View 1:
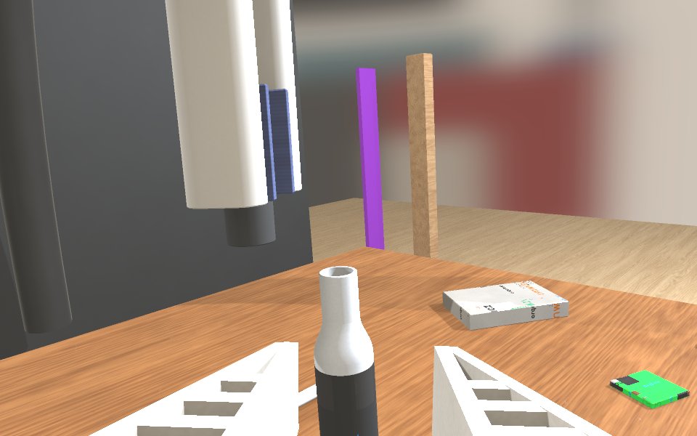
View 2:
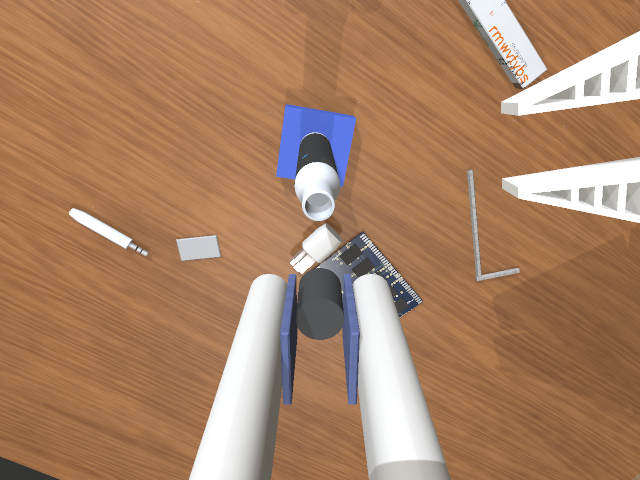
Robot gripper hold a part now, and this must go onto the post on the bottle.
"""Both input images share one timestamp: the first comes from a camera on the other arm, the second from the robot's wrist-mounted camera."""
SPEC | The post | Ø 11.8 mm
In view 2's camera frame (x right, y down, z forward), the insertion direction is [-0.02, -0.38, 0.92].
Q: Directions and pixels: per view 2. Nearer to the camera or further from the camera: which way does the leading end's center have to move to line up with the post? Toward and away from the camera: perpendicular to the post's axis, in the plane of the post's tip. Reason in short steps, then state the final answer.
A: View 2: leading end at [319, 286], post at [318, 206]
View 1: leading end at [251, 241], post at [337, 271]
Let g be the gap along the axis, d the offset away from view 2's camera, and s the offset to the right in view 2
s ≈ -0.9 mm
In view 2 it looks 28.9 mm out along the axis: 0.31 g + 0.95 d + 0.01 s = 28.9
In view 1 it looks 11.3 mm out along the axis: 0.96 g + 0.06 d - 0.28 s = 11.3
Solving: g = 9.8 mm, d = 27.2 mm
Answer: nearer

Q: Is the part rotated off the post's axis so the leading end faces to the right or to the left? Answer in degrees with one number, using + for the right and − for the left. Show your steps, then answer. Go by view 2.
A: Leading end at [319, 286]
20 mm back along its center line: [319, 316]
If it were straight, that would be at [321, 317]
The difference has a component of 1.3 px to the left
At about 3.17 px/mm, that's 1.3 / 3.17 = 0.4 mm
Its tail end leans asin(0.4 / 20) = 1° that way, so its leading end points to the right
Answer: 1
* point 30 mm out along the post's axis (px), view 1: [331, 174]
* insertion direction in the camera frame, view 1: [0.06, 0.98, 0.18]
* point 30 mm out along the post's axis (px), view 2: [320, 237]
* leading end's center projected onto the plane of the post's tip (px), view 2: [319, 274]
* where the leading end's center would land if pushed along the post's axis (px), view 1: [254, 271]

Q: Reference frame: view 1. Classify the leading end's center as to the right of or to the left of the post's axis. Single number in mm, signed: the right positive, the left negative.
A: -25.8

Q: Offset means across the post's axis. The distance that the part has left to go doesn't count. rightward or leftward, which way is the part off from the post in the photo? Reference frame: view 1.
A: leftward
